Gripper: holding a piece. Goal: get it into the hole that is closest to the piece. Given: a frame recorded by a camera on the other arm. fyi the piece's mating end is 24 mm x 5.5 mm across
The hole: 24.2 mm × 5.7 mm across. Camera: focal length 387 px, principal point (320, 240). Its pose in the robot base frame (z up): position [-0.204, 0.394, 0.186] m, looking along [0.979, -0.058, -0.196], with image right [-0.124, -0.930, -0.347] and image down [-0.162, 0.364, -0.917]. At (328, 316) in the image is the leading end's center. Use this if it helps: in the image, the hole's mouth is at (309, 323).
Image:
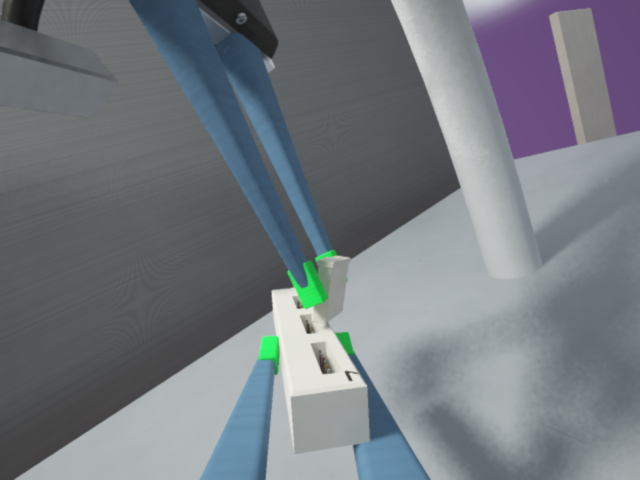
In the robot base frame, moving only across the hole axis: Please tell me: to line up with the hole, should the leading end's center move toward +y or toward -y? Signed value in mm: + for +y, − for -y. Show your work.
Move to the right ≈ -7.2 mm, along [-0.10, -0.95, -0.29]
Move further from the camera ≈ -1.3 mm, along [0.99, -0.07, -0.09]
y: -7.2 × -0.95 + -1.3 × -0.07 = 6.9 mm
Answer: 6.9
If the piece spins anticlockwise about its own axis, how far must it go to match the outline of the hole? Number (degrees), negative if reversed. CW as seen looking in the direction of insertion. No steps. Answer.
28
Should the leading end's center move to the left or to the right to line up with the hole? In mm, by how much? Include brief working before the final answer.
Leading end at (328, 316), hole at (309, 323)
Gap along the axis ≈ 1.8 mm
Pushed straight in, it lands at (328, 320)
Its miss has a component of 18.6 px to the right
Scale that way ≈ 2.59 px/mm
Offset = 18.6 / 2.59 = 7.2 mm
Answer: left, 7.2 mm
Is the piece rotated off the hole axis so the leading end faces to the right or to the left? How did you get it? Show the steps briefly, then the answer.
Leading end at (328, 316)
20 mm back along its center line: (334, 265)
If it were straight, that would be at (325, 265)
The difference has a component of 9.5 px to the right
At about 2.6 px/mm, that's 9.5 / 2.6 = 3.7 mm
Its tail end leans asin(3.7 / 20) = 11° that way, so its leading end points to the left
Answer: left
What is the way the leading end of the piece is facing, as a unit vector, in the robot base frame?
[-0.09, 0.47, -0.88]
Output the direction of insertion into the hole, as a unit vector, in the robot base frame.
[-0.07, 0.30, -0.95]
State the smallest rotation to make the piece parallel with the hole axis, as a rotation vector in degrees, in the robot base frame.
[-11, -1, 0]
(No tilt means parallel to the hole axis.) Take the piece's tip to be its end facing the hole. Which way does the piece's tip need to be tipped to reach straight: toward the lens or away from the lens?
Away from the lens, by 2°.
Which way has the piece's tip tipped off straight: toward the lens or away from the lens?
Toward the lens, by 2°.
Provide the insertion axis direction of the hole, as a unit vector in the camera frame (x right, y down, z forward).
[0.06, 0.99, 0.10]
